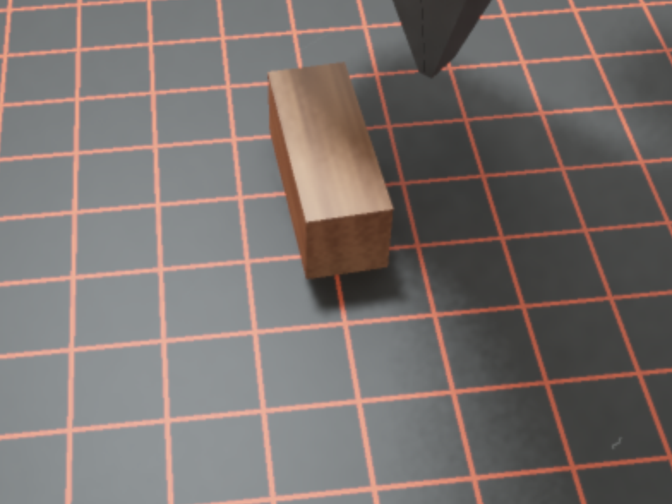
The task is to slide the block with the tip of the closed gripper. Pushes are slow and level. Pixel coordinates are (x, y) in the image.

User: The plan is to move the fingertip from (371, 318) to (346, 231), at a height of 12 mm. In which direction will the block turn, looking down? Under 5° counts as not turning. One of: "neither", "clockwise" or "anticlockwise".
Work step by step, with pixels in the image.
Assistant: In the image, it goes mostly up.
The center of mass is at (326, 166).
The push's line passes through the center of mass.
Pushing up, through the center of mass, slides it with almost no turn.
Answer: neither
